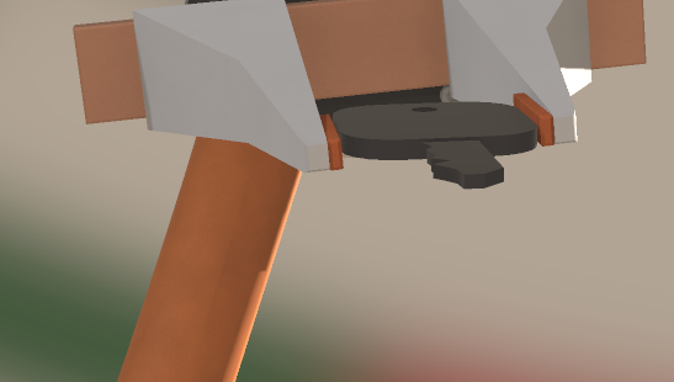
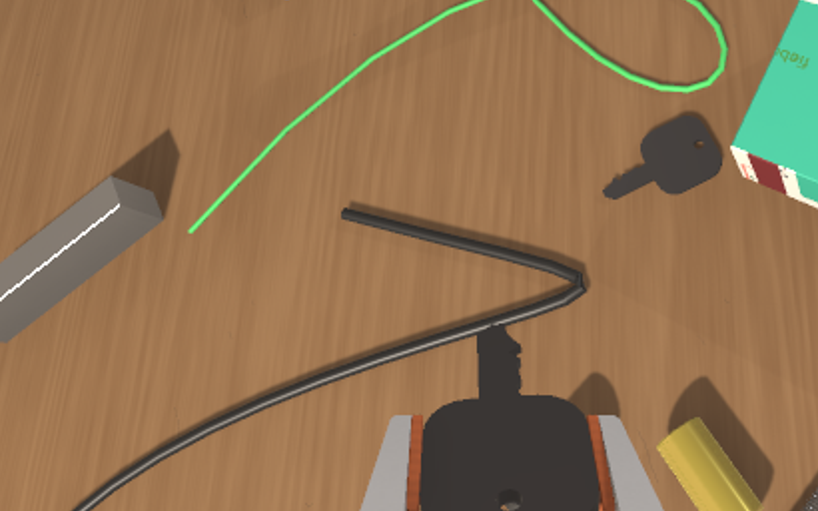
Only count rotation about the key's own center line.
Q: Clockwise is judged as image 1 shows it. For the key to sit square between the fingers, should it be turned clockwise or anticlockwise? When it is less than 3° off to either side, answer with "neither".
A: Anticlockwise
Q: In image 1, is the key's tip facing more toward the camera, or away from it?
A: Toward
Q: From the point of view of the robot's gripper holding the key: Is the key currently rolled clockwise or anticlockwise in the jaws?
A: Anticlockwise
